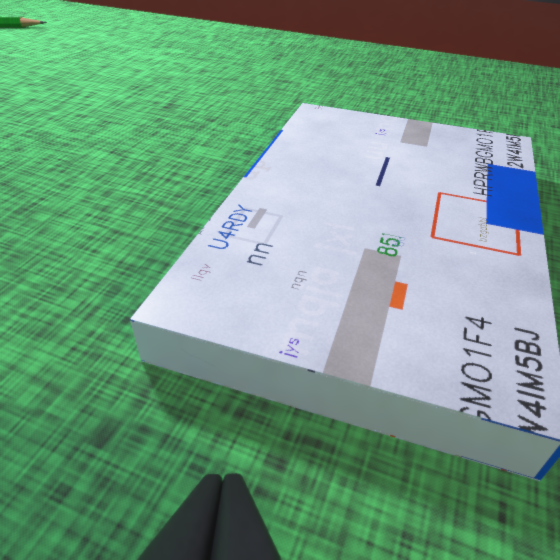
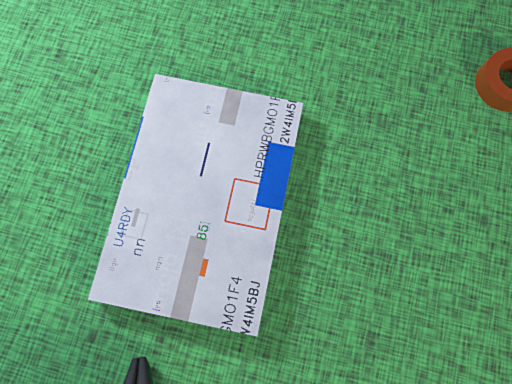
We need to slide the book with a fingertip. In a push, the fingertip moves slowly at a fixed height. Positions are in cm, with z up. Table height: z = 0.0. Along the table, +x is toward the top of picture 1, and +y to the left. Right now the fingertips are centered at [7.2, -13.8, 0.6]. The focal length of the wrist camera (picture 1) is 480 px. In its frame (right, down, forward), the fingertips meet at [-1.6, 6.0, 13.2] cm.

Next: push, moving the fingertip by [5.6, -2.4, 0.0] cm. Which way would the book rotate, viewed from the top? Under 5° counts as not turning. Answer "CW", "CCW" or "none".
none

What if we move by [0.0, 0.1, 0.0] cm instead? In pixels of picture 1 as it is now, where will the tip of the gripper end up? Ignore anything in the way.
[219, 495]

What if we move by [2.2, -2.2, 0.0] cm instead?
[300, 425]
